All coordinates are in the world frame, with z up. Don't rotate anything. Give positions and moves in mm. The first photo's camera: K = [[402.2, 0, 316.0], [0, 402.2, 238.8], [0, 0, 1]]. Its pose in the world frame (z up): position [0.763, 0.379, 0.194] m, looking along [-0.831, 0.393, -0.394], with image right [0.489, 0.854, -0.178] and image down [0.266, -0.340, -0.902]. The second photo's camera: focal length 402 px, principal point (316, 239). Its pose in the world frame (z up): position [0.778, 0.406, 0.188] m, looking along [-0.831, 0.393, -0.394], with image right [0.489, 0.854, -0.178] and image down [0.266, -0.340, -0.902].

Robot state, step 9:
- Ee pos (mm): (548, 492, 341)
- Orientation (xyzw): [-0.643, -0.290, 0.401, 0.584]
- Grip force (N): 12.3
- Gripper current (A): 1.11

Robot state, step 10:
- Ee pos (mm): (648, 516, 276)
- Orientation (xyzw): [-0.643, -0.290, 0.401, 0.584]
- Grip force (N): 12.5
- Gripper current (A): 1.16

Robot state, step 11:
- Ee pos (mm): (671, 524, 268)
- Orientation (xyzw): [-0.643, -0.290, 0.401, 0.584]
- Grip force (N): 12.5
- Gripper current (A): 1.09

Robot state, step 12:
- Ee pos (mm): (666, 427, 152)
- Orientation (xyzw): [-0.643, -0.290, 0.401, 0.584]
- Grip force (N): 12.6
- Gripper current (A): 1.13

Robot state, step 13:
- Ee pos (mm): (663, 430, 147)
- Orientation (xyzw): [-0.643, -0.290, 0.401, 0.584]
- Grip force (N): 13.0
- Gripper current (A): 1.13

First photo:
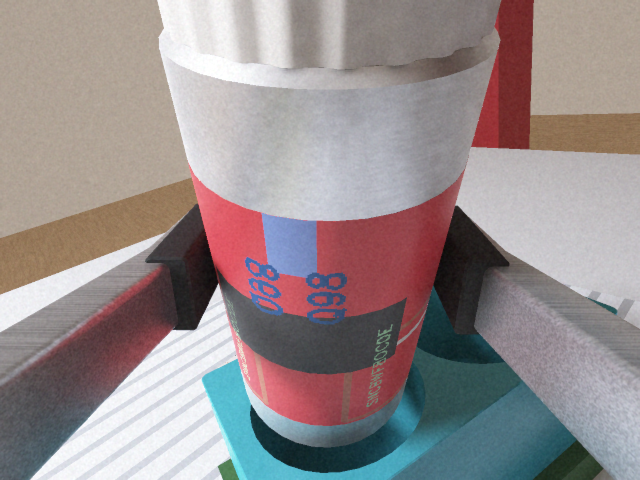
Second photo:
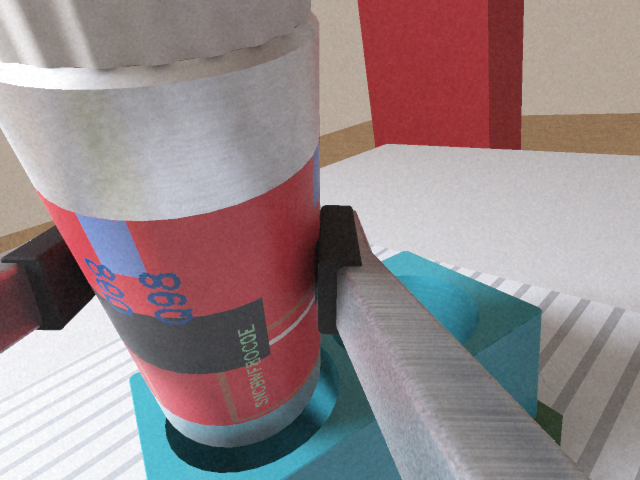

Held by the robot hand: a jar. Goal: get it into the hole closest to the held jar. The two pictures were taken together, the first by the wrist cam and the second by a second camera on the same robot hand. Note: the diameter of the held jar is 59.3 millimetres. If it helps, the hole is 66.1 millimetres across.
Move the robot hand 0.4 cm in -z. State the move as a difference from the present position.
(0, 0, -4)

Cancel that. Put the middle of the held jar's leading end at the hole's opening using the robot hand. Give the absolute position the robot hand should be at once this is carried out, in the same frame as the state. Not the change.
(666, 431, 136)
